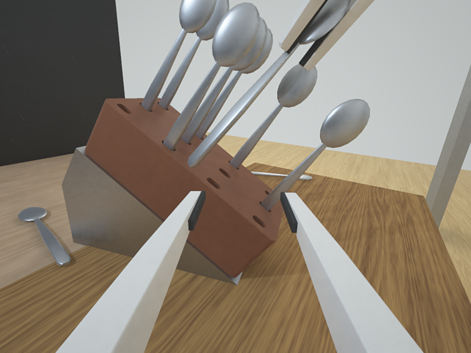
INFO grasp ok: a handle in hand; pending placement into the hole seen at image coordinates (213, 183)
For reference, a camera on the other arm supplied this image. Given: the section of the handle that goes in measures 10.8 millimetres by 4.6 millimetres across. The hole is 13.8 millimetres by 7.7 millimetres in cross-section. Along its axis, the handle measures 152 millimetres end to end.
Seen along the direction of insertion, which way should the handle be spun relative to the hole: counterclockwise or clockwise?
It should be spun counterclockwise.
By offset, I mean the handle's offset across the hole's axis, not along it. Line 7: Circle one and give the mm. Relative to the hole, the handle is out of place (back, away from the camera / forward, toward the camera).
Forward, toward the camera, 13.5 mm
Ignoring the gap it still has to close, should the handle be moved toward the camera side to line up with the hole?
No
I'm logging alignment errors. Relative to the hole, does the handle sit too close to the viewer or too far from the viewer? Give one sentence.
It sits too close to the viewer.
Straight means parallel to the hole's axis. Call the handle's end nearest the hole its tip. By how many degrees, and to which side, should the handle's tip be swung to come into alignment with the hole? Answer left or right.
6 degrees, right
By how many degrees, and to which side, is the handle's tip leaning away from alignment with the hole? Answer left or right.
6 degrees, left
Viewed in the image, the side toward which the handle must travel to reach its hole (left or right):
Right
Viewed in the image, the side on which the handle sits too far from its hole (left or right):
Left
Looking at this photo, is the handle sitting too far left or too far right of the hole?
It's sitting too far left.
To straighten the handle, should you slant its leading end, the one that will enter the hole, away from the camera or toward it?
away
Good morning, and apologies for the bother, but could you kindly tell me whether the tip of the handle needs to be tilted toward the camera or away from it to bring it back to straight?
Away
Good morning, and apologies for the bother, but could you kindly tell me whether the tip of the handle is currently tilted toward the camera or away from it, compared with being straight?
Toward
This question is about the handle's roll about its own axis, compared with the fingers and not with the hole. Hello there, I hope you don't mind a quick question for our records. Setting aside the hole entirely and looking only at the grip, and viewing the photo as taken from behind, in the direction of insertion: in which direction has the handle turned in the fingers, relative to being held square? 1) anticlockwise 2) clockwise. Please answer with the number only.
1
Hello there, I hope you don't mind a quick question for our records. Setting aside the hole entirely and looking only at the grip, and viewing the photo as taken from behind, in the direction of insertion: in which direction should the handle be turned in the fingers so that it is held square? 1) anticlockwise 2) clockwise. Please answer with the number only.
2
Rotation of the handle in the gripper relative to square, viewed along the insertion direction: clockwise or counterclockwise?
Counterclockwise
